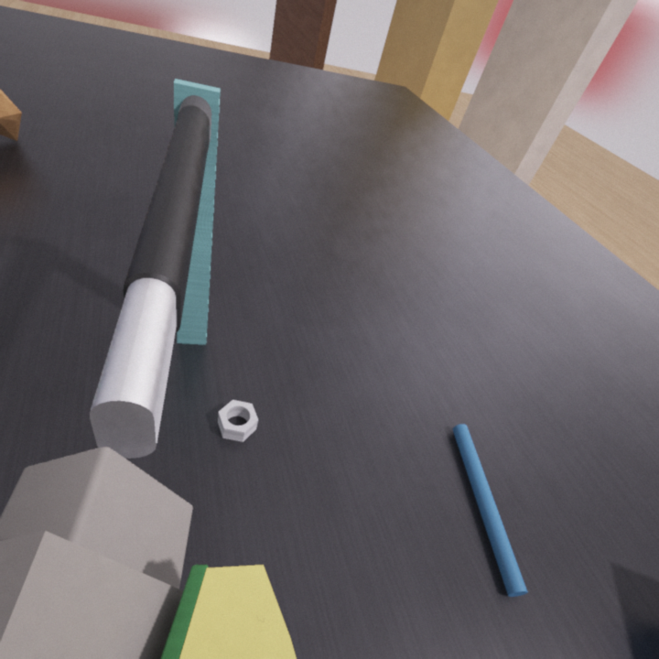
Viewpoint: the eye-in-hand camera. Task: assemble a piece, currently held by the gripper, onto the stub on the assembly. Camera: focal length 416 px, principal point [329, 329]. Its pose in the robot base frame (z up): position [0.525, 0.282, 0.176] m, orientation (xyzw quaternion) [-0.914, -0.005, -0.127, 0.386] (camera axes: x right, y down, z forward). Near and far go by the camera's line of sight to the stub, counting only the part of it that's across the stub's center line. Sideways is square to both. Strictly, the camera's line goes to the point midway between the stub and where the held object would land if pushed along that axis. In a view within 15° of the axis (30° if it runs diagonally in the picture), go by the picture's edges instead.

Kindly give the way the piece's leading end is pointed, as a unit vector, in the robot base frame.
[0.02, 1.00, -0.01]
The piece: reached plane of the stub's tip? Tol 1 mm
no
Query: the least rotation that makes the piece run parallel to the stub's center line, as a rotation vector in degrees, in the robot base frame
[0, 0, 4]
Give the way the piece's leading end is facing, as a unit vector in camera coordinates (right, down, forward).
[-0.07, -0.69, 0.72]
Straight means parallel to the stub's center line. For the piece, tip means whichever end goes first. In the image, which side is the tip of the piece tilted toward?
Right
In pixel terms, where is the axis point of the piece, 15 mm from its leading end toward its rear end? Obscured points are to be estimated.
[78, 612]
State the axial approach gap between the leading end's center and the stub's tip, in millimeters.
6.6 mm
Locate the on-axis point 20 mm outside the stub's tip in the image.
[89, 585]
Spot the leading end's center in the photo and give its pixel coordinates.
[116, 488]
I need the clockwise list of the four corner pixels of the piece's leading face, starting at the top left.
[21, 466], [107, 443], [195, 506], [124, 522]
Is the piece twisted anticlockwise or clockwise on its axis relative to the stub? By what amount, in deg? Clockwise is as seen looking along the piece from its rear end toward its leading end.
anticlockwise, 32 deg
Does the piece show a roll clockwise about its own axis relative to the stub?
no
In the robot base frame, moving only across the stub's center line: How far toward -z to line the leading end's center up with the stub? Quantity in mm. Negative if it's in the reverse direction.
-4.3
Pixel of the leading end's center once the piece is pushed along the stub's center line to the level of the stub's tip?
[126, 446]
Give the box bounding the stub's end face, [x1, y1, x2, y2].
[89, 400, 156, 458]
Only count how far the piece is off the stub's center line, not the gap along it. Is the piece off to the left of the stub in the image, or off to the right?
It's off to the right.
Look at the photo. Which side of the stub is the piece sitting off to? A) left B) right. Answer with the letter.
B
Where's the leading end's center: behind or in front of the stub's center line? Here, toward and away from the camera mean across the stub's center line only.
behind
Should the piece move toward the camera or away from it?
toward
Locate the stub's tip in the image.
[124, 431]
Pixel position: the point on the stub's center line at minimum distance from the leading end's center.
[115, 474]
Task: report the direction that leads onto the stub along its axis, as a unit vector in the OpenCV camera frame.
[-0.14, -0.71, 0.69]
